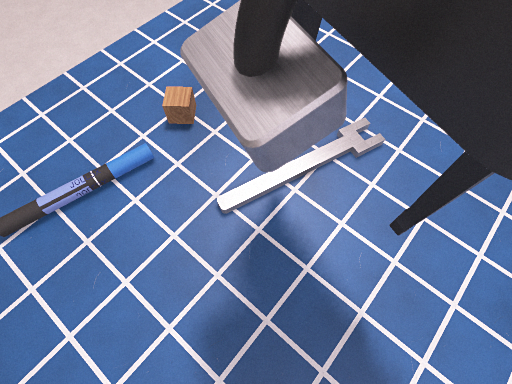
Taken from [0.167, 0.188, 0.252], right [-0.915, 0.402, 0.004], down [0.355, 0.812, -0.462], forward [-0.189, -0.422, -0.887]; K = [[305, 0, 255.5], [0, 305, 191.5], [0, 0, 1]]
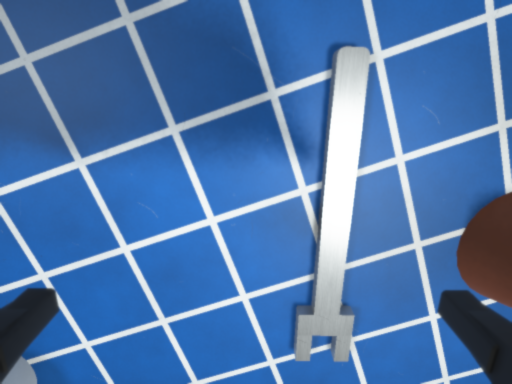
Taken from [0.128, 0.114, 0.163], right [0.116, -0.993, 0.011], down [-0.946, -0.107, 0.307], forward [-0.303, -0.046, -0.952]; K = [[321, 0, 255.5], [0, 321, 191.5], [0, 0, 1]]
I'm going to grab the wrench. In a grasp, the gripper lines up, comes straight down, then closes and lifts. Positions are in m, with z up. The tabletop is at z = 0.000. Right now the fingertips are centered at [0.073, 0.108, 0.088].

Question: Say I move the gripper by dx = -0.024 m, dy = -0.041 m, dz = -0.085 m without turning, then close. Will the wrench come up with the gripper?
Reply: Yes

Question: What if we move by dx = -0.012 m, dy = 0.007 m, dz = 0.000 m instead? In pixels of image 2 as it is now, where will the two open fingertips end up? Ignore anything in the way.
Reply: [36, 332] and [403, 333]
